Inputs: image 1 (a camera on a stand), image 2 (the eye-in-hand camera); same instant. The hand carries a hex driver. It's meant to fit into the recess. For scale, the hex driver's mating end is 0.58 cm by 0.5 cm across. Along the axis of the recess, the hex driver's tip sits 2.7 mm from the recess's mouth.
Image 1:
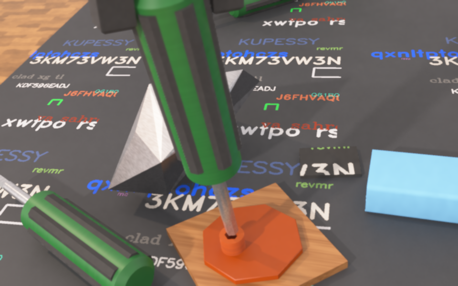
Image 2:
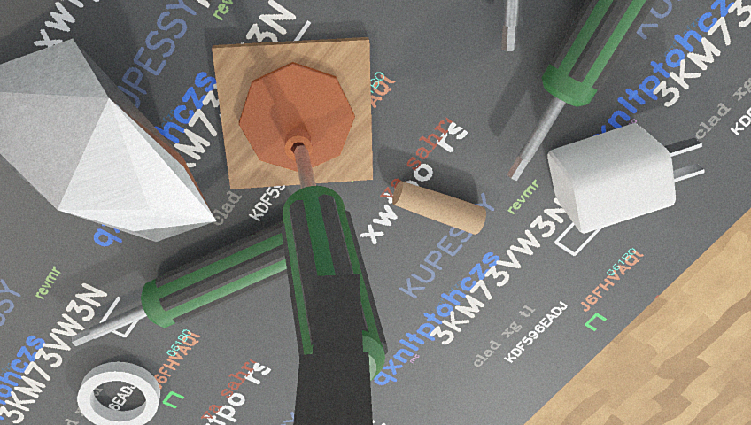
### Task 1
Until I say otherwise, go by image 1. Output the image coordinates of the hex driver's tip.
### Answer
[232, 231]
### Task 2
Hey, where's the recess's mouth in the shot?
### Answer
[231, 234]
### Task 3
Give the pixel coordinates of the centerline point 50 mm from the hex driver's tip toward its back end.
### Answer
[209, 150]
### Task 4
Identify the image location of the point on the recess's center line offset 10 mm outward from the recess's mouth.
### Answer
[229, 218]
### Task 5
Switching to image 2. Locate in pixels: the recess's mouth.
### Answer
[298, 148]
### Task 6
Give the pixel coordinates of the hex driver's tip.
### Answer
[300, 150]
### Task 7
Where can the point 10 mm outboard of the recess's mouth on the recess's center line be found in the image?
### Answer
[299, 158]
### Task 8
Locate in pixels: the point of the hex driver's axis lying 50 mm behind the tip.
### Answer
[316, 223]
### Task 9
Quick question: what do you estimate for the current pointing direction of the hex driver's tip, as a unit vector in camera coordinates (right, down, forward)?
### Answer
[-0.18, -0.57, 0.80]
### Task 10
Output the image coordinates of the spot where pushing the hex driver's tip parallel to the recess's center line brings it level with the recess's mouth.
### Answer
[300, 148]
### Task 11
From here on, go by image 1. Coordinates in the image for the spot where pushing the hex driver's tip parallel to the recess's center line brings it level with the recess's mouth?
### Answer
[232, 235]
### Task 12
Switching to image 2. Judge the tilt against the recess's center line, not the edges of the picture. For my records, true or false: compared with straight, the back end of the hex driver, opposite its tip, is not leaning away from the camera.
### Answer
False
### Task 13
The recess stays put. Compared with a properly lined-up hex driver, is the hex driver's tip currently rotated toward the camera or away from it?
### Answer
The tip is rotated 7° toward the camera.
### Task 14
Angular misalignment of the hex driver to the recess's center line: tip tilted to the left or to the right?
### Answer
Left
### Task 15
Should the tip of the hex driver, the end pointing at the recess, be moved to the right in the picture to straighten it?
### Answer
Yes
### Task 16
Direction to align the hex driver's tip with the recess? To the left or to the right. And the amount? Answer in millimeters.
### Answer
Left, 0.9 mm
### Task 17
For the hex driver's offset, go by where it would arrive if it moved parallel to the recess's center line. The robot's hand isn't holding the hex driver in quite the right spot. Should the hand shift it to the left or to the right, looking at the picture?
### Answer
It should shift it to the left.
